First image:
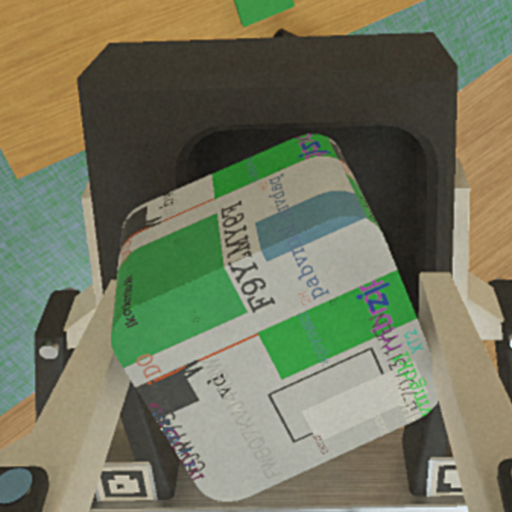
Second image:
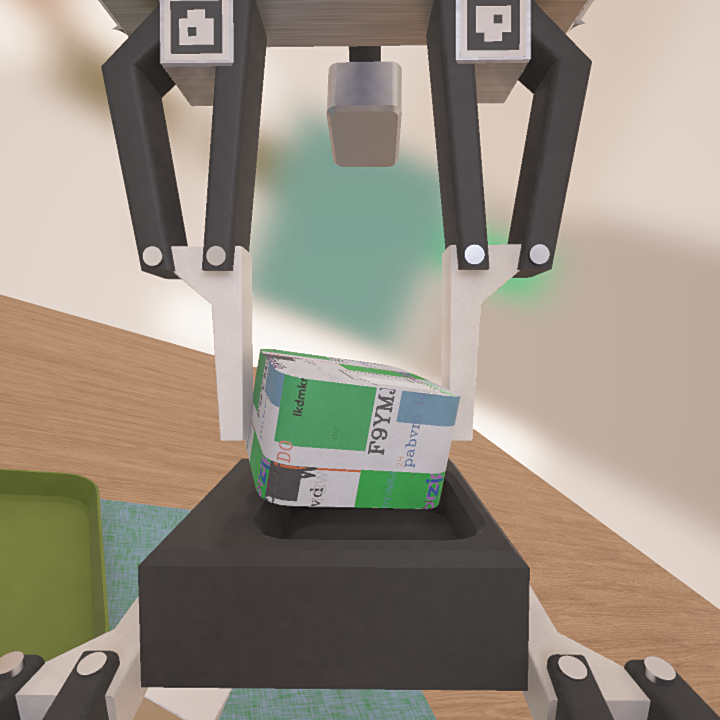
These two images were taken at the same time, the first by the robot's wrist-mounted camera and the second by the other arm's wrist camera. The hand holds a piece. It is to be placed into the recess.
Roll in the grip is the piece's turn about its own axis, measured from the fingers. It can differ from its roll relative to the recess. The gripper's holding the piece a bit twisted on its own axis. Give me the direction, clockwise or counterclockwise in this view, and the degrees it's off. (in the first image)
Counterclockwise, 19°

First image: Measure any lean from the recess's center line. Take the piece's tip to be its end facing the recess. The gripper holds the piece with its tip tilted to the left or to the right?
The tip is tilted to the left.

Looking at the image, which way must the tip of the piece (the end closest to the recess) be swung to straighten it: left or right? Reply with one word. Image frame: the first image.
right

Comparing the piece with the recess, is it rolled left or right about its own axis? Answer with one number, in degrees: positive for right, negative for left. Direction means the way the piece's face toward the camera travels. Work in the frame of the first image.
-19

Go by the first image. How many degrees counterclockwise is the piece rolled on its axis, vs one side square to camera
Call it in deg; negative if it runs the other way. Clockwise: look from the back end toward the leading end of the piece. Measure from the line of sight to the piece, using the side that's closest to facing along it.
12

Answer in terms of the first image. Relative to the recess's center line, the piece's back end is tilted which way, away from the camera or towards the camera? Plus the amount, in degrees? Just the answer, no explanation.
Away, 2 degrees
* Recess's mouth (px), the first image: (308, 241)
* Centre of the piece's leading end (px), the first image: (264, 260)
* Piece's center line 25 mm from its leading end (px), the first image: (285, 358)
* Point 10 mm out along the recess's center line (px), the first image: (309, 271)
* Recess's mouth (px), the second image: (367, 494)
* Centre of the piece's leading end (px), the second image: (334, 468)
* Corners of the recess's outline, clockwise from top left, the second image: (290, 466), (443, 466), (486, 536), (253, 535)
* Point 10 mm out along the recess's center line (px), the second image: (367, 456)
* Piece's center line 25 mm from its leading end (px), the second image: (350, 375)
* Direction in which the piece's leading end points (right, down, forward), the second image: [-0.18, 0.98, 0.10]
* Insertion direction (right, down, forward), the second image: [0.00, 1.00, 0.05]
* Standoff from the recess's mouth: 6.6 mm
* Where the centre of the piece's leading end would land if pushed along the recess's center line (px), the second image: (334, 493)
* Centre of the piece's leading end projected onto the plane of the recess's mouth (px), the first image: (265, 240)

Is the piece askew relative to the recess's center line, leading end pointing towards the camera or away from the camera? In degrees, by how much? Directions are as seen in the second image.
Away, 3 degrees

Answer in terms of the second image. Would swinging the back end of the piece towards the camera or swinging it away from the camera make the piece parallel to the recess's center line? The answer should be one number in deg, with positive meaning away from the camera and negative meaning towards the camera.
3
